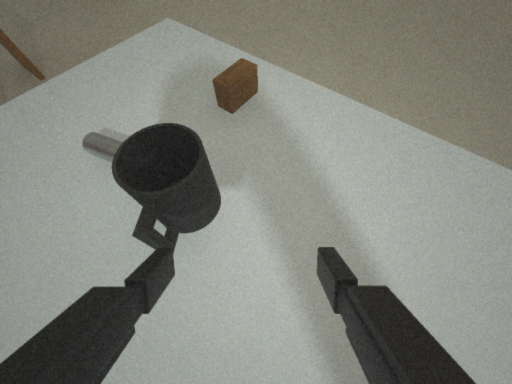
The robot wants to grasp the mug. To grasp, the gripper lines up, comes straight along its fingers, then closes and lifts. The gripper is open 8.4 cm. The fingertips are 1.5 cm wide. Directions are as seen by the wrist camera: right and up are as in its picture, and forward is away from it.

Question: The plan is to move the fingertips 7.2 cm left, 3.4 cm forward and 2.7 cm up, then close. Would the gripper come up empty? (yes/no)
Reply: yes

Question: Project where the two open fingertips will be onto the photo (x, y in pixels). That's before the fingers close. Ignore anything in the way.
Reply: (94, 211) and (206, 209)

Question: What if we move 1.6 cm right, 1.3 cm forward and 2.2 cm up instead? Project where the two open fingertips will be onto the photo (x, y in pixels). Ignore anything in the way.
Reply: (206, 221) and (336, 220)
